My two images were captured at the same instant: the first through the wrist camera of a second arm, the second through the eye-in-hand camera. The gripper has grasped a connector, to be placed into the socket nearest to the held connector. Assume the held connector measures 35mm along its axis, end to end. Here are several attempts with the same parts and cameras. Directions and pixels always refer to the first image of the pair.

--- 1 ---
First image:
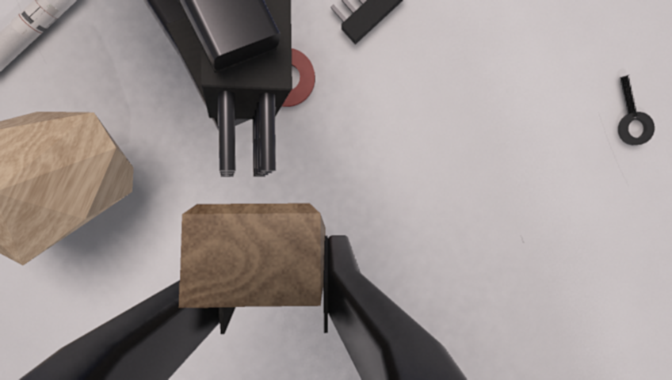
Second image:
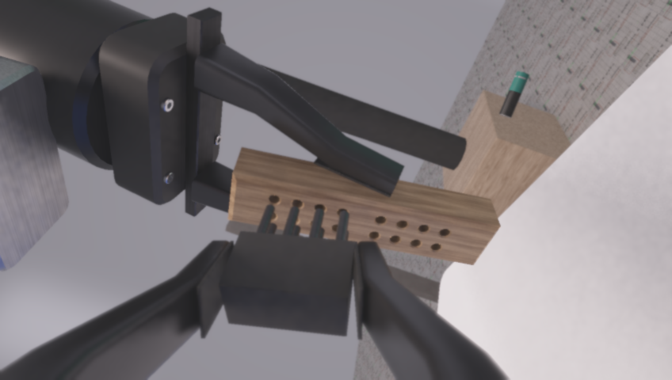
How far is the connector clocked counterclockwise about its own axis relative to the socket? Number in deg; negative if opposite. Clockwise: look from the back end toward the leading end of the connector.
+13
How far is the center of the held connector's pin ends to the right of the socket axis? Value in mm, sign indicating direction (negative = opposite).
-6.1
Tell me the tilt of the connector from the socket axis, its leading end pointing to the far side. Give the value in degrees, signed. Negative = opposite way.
+5
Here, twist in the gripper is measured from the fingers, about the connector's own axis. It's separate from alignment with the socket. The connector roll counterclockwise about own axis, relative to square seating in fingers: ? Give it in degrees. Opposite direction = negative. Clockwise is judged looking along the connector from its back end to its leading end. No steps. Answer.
0
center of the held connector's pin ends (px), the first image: (245, 174)

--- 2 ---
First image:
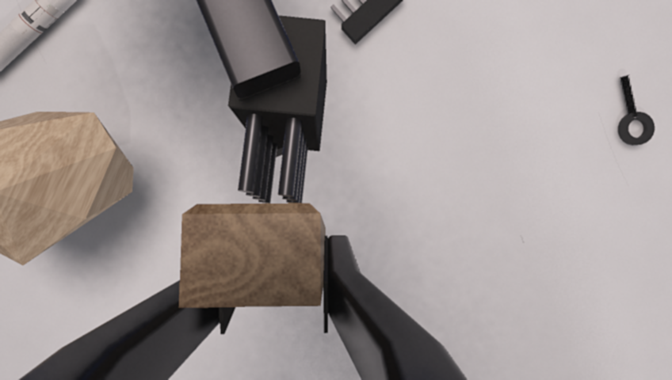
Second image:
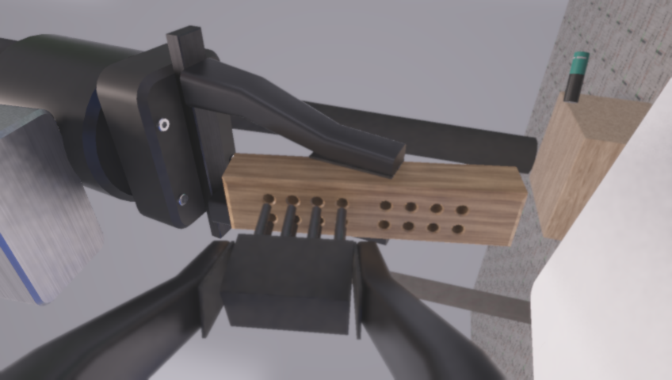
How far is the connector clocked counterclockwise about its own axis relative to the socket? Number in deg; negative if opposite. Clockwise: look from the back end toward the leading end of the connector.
0
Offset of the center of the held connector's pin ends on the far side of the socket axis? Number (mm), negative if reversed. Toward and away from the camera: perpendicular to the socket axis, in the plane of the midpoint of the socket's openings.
+0.2
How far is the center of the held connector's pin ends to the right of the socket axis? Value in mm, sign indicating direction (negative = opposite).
+0.3
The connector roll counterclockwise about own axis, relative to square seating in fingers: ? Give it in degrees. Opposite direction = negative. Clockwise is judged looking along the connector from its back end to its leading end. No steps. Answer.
0
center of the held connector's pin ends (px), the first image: (273, 199)

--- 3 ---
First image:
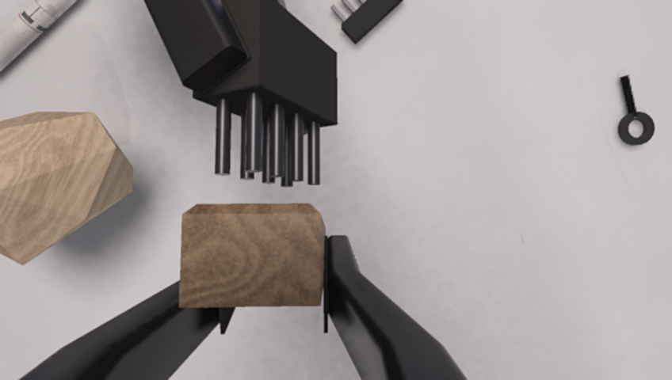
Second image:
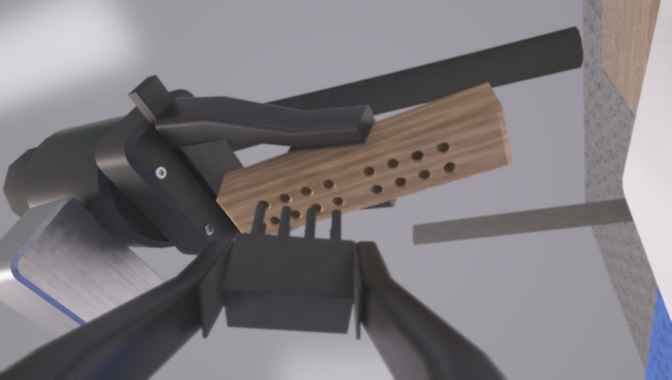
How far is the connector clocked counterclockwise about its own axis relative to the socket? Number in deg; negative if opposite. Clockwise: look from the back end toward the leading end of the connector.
-28
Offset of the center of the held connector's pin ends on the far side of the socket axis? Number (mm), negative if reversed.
0.0
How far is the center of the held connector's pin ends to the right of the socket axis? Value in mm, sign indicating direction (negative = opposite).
0.0
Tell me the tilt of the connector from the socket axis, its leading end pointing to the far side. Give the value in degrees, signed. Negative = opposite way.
0
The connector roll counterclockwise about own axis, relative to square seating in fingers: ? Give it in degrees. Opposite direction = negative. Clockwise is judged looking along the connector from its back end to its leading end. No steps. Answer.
-5
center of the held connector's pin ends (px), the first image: (272, 179)

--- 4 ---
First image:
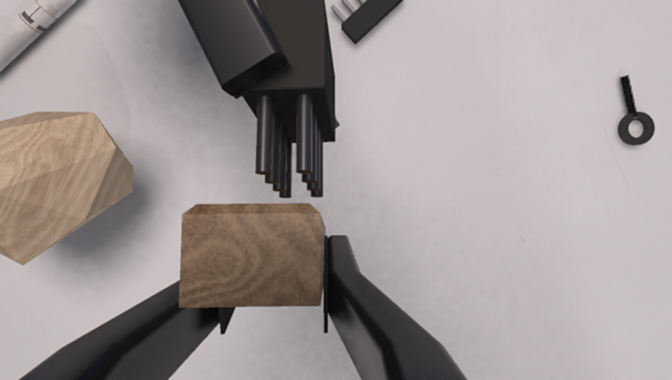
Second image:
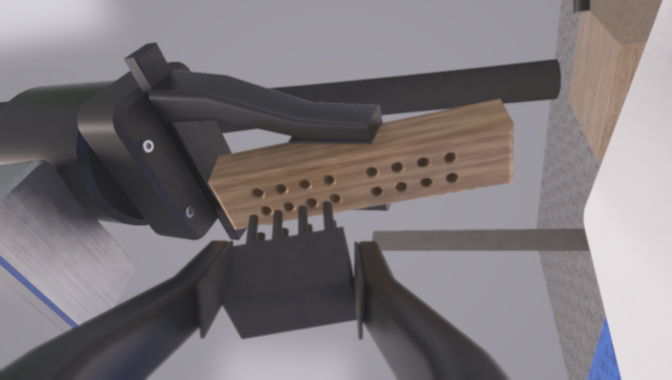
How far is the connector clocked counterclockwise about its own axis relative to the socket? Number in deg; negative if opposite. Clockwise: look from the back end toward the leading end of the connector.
-4
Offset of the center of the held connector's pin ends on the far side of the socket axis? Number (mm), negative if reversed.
-2.6
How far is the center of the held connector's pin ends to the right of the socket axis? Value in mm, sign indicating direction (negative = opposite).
+4.7
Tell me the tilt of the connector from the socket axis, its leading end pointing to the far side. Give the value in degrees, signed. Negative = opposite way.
-6
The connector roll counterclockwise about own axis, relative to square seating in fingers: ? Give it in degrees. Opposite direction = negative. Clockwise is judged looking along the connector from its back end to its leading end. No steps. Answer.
+10
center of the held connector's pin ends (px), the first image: (293, 186)

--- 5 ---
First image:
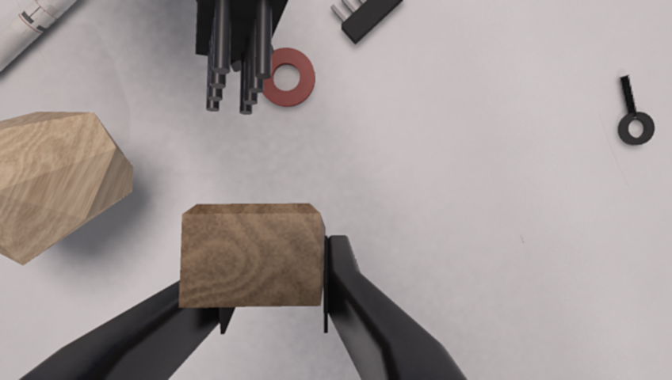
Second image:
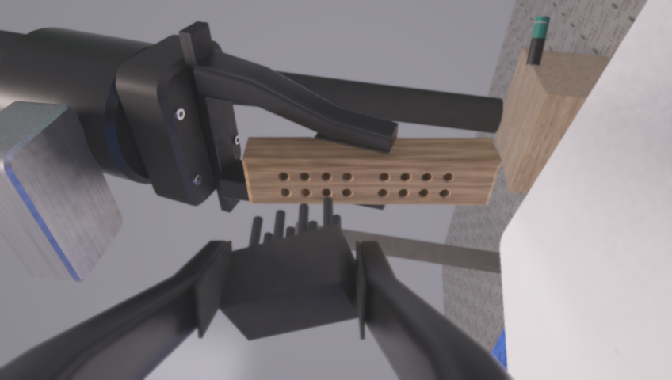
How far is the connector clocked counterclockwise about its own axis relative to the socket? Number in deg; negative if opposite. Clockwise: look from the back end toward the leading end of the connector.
+19
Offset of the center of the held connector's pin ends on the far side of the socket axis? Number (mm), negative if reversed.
-3.3
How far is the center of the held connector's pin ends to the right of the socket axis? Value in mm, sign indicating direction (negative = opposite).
-8.5
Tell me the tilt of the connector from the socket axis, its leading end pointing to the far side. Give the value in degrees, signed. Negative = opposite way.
-2
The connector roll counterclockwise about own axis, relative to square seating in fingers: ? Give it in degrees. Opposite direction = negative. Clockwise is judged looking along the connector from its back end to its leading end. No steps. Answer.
+19
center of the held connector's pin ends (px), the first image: (235, 94)
